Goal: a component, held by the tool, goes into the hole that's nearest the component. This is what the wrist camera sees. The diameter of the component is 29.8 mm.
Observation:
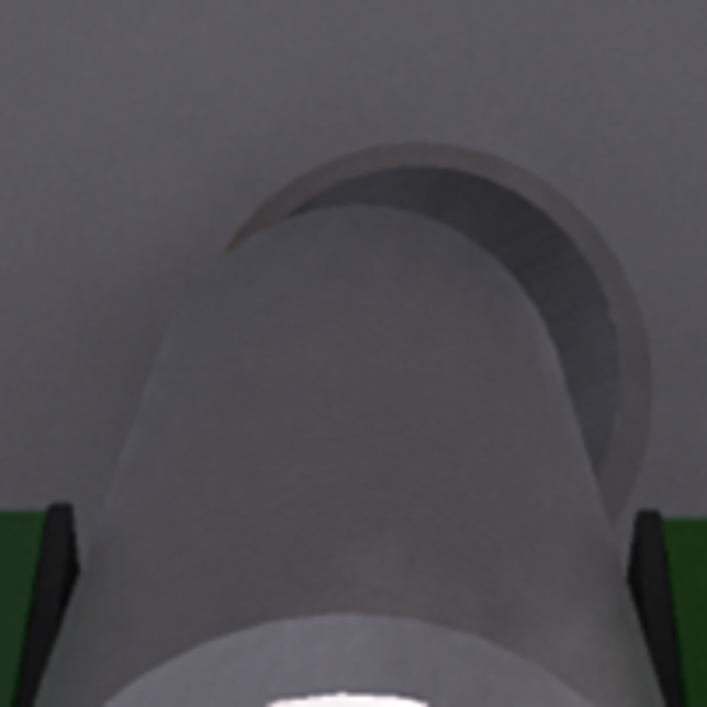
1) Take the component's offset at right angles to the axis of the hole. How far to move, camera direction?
1.4 mm toward the camera.
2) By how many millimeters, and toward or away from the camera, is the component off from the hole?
1.4 mm away from the camera.
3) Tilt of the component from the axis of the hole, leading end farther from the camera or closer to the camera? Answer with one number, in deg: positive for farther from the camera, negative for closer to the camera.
0
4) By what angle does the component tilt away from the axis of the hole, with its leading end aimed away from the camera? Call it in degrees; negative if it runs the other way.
0
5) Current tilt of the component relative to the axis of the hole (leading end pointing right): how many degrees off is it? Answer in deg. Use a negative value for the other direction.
0
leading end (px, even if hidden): [357, 416]
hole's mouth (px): [417, 386]
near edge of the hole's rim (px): [411, 170]
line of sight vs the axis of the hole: 16°
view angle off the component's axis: 17°
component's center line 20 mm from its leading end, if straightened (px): [354, 522]
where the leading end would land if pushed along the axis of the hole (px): [357, 409]
